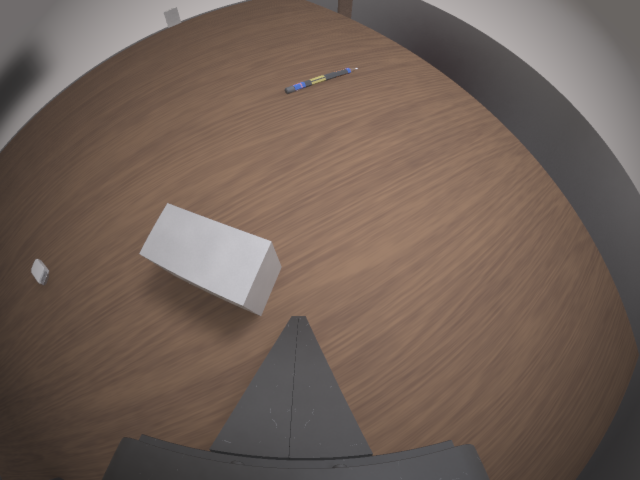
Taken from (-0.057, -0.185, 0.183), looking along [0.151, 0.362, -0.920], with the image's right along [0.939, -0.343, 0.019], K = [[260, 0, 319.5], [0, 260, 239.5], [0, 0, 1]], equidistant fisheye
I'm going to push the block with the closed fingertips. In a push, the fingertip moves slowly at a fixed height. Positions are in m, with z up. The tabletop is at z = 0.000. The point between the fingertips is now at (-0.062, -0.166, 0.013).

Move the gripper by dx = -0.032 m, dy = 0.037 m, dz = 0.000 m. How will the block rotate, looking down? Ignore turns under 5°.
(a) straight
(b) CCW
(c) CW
a

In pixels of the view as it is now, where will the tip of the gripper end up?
(238, 282)

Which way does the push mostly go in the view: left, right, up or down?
left

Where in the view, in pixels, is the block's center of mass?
(212, 261)
